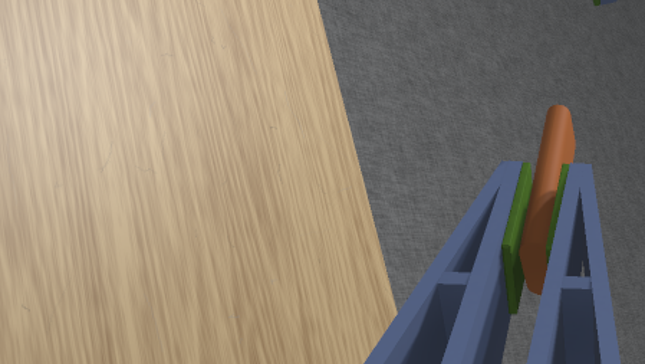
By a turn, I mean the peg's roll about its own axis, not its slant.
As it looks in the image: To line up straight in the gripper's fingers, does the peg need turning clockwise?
yes
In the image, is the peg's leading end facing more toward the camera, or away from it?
away
